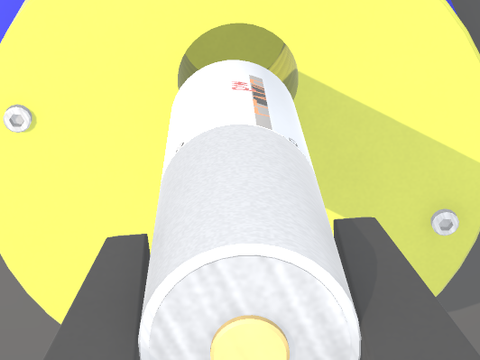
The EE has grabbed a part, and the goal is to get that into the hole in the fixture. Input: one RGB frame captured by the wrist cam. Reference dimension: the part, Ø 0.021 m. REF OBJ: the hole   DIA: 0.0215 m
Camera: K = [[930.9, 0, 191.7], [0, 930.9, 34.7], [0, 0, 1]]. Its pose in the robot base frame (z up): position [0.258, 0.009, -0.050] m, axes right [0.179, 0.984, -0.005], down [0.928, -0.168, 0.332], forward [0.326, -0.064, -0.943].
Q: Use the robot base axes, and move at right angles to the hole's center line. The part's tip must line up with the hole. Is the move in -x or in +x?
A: -x
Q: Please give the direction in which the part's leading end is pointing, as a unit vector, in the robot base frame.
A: [0.12, 0.00, -0.99]
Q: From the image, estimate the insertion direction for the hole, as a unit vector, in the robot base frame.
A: [0.00, 0.00, -1.00]
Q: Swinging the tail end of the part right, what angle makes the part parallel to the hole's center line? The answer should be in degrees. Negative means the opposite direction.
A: 0.2
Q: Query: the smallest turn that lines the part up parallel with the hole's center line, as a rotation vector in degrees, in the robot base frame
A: [0, 7, 0]
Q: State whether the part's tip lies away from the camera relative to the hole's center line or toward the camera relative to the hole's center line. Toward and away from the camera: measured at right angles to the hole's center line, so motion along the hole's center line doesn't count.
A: away
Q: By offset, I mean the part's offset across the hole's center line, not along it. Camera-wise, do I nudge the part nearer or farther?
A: nearer
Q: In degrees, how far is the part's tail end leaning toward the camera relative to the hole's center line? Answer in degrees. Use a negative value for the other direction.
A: 6.9
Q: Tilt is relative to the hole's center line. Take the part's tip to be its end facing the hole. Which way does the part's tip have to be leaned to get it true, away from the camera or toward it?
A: Toward
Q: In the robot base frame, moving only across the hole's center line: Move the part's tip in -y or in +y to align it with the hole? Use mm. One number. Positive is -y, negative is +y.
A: -1.6
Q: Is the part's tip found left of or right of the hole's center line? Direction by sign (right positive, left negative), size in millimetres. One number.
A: -1.5
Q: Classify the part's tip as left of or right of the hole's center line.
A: left
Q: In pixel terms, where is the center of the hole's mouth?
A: [237, 80]
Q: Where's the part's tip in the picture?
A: [233, 120]
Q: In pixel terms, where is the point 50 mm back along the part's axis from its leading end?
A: [242, 253]
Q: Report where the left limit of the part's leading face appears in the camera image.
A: [171, 126]
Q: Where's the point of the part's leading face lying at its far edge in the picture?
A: [239, 179]
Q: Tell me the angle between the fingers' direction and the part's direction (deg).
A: 15.6°
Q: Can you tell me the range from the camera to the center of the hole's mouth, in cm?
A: 16.6 cm
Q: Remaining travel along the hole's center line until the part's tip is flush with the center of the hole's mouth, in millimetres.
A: 11.4 mm
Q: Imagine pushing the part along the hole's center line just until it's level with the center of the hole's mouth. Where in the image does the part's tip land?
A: [230, 93]
